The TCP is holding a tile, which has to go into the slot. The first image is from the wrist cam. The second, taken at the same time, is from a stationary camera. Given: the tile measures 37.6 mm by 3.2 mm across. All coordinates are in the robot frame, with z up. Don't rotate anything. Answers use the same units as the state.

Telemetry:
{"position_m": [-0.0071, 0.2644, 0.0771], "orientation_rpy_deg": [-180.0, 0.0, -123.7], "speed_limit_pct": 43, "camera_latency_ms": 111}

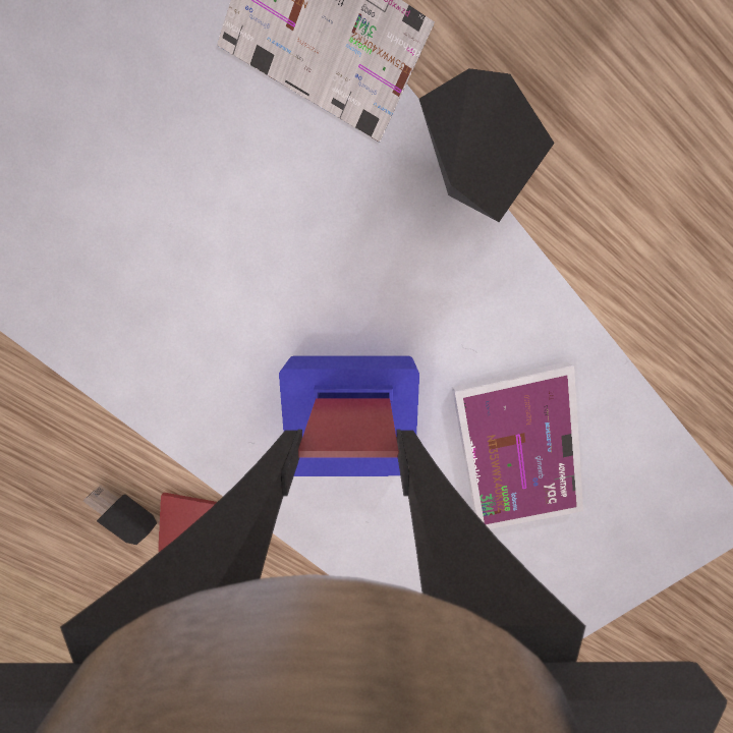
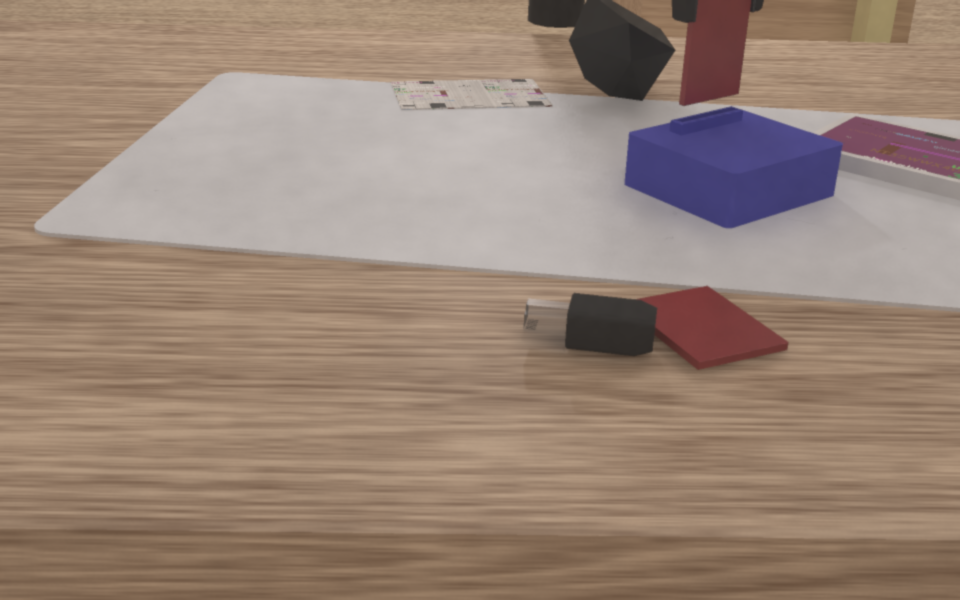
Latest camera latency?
111 ms
